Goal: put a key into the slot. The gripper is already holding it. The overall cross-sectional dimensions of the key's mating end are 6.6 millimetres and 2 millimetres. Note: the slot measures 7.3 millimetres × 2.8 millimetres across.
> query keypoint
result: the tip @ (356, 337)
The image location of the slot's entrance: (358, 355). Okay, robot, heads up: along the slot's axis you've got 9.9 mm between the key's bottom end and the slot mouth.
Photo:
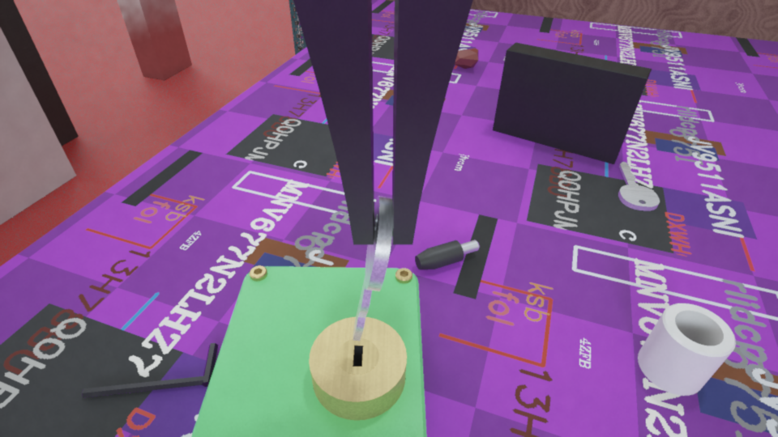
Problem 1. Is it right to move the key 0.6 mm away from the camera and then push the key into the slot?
Not yet. Swing the key's rear end 10 degrees left, pivoting on its tip. Then make that move, and guide it straight in.
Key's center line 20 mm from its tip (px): (367, 291)
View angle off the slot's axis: 33 degrees
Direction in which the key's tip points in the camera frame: [-0.17, 0.76, 0.62]
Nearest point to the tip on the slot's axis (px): (357, 336)
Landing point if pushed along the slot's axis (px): (357, 357)
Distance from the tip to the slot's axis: 0.6 mm
